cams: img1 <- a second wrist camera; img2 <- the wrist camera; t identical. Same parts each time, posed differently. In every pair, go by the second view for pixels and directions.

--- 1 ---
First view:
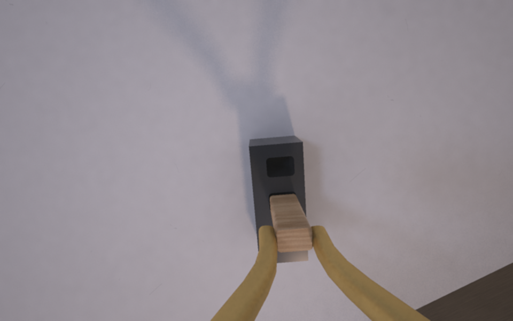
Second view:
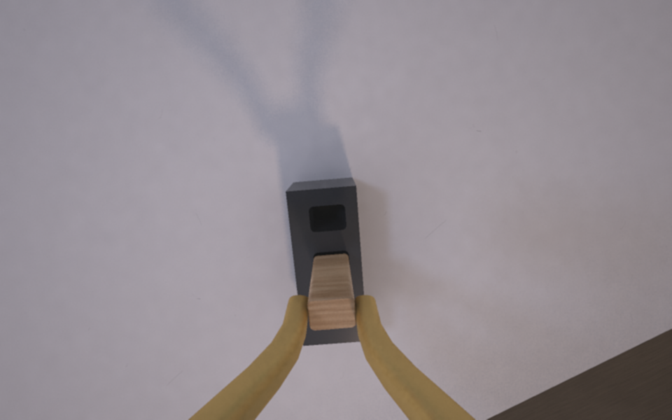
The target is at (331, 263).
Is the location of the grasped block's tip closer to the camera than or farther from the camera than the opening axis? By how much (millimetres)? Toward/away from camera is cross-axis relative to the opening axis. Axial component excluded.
closer, 0.2 mm
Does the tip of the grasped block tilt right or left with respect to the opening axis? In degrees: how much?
left, 0.3°
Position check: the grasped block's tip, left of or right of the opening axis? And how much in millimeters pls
0.0 mm
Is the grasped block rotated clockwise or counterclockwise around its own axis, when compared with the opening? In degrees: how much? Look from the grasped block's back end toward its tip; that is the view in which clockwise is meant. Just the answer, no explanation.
0.0°
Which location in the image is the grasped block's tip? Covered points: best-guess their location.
(331, 266)

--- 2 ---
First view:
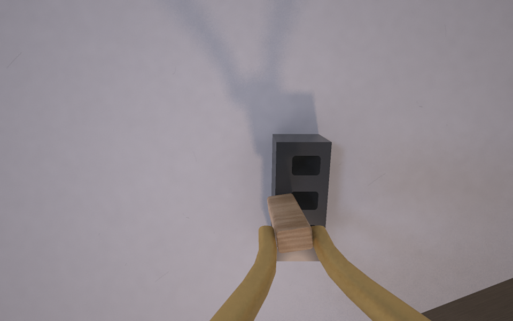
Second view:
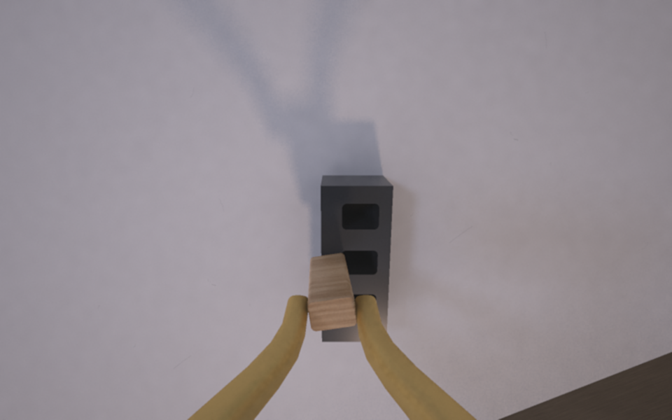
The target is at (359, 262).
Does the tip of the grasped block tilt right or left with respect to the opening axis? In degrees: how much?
left, 2.6°
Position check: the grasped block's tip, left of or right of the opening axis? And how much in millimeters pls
left, 15.1 mm
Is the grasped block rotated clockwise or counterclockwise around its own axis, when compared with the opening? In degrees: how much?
counterclockwise, 7.6°
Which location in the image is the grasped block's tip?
(328, 266)

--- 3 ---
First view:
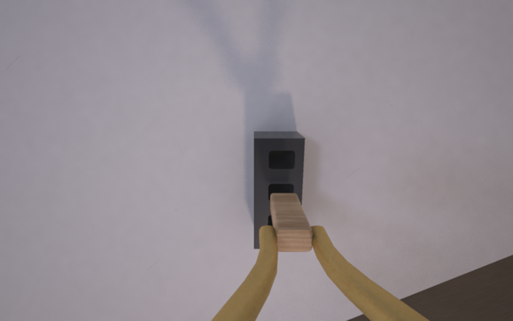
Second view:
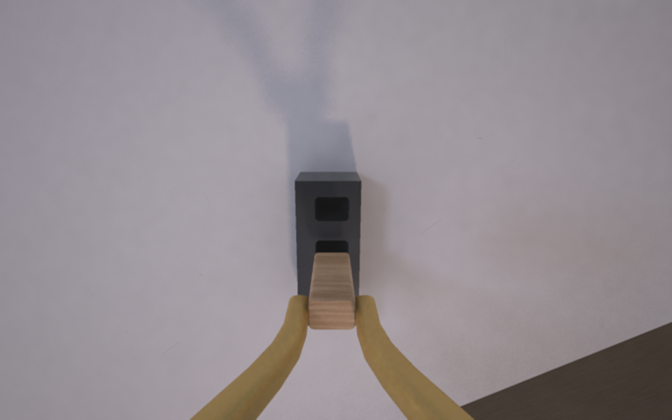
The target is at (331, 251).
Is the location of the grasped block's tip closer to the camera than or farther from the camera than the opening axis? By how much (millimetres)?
0.0 mm
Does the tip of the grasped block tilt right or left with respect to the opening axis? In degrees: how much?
0.0°
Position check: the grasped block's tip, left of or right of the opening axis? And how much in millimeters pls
0.0 mm
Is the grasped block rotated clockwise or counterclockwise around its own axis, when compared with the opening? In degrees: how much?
0.0°
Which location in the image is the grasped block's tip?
(331, 263)

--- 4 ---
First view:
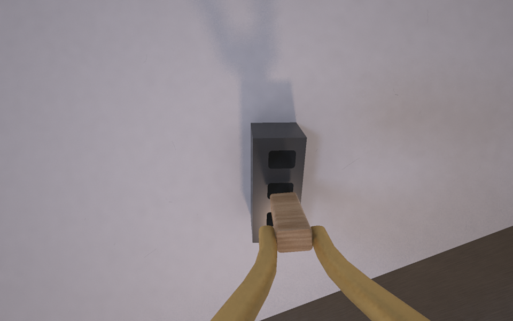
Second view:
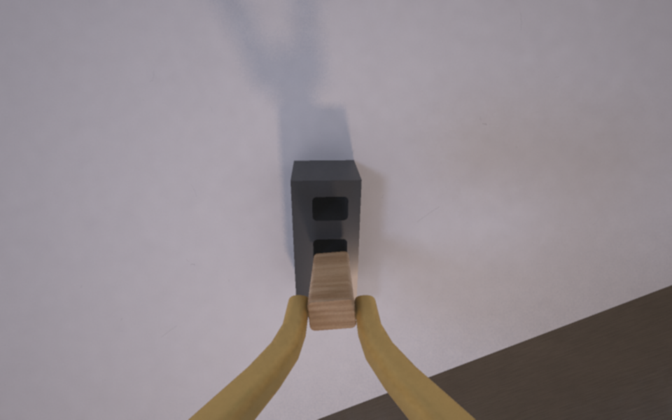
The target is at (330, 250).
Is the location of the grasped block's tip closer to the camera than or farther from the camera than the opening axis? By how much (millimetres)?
farther, 0.3 mm
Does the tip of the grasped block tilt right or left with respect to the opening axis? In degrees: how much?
right, 2.0°
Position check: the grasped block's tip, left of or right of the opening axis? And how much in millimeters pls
right, 0.3 mm
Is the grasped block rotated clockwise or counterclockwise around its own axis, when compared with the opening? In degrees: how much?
counterclockwise, 5.0°
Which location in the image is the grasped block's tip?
(331, 263)

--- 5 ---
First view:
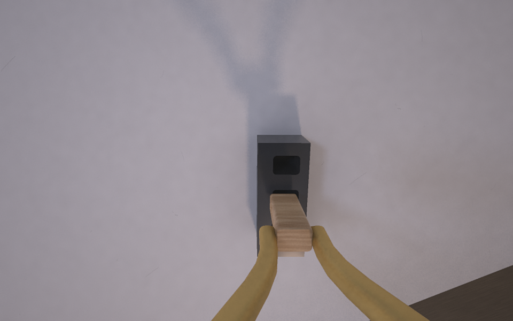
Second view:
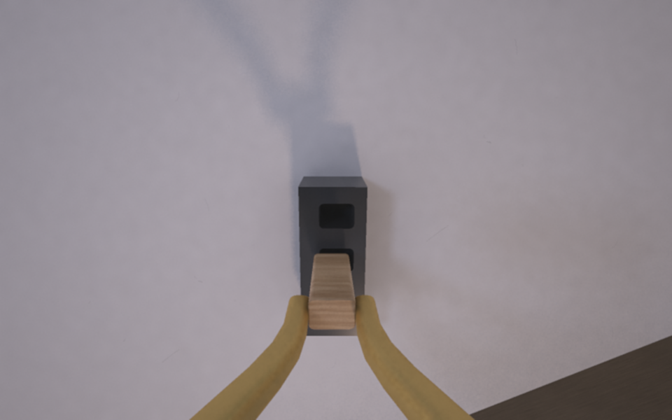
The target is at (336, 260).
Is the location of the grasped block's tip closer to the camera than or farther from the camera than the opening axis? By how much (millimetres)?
closer, 1.3 mm
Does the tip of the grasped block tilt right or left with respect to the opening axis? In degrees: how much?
left, 0.4°
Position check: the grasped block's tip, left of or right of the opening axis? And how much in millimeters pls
left, 2.5 mm
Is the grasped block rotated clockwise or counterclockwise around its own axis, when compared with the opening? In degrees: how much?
counterclockwise, 0.1°
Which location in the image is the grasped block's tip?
(331, 265)
